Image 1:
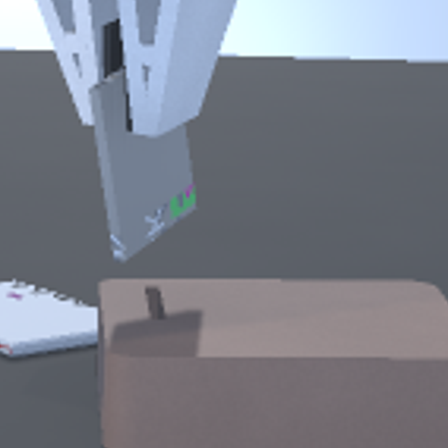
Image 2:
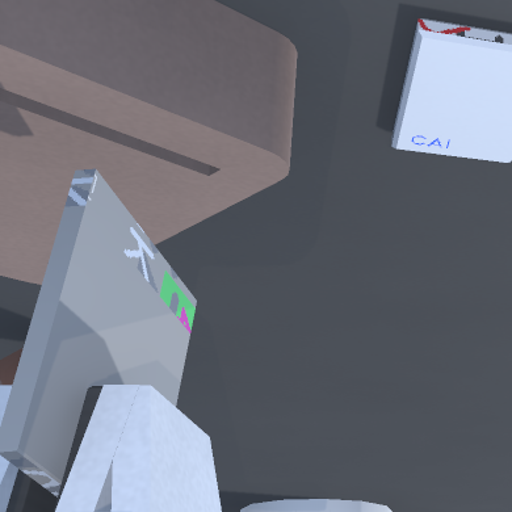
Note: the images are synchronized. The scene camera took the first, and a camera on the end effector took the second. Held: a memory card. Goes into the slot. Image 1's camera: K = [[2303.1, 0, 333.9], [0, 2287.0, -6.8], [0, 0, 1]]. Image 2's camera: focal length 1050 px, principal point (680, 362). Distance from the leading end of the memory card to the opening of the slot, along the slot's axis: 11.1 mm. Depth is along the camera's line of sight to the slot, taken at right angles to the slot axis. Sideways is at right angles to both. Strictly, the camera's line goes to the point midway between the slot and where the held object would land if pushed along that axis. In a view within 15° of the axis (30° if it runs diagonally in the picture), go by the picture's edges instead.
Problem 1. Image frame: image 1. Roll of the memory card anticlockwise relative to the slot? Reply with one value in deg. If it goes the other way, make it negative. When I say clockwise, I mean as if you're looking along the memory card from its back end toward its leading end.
-36

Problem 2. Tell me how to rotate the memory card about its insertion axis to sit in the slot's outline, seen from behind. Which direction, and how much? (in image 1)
Counterclockwise, 36 degrees

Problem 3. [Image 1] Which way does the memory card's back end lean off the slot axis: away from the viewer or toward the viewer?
Toward

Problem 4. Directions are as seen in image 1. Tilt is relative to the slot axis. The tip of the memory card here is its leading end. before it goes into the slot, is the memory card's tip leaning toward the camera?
no

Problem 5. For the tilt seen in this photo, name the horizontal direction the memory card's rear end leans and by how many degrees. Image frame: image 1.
Left, 9°

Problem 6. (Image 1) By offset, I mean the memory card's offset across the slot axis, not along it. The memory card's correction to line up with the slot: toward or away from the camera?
Toward

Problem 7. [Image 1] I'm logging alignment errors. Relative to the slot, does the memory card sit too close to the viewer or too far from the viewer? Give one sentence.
It sits too far from the viewer.

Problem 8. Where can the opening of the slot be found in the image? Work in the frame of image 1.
(154, 302)

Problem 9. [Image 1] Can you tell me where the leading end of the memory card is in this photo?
(156, 234)

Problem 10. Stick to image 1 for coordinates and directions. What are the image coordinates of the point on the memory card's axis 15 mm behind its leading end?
(145, 155)

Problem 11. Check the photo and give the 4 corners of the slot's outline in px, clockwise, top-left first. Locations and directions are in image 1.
(144, 286), (159, 286), (166, 318), (150, 318)

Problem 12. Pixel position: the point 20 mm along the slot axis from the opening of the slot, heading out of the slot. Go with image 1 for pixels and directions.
(158, 189)

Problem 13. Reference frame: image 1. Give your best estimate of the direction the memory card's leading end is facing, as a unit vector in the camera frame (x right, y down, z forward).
[0.11, 0.95, 0.29]

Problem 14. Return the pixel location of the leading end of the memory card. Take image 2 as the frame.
(141, 239)

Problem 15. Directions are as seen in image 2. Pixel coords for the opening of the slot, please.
(111, 134)

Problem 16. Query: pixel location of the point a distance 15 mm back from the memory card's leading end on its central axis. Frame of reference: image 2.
(114, 354)

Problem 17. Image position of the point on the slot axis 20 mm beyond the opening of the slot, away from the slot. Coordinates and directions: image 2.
(90, 304)

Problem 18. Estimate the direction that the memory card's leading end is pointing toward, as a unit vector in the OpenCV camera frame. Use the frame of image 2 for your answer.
[-0.07, -0.86, 0.51]

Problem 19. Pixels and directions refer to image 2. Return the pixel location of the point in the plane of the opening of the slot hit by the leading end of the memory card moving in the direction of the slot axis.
(151, 150)

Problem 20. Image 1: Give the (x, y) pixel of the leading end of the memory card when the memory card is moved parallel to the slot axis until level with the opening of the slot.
(154, 295)

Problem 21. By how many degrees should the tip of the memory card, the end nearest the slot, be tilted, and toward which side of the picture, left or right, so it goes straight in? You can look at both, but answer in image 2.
6° to the left

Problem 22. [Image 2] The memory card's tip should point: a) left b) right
a
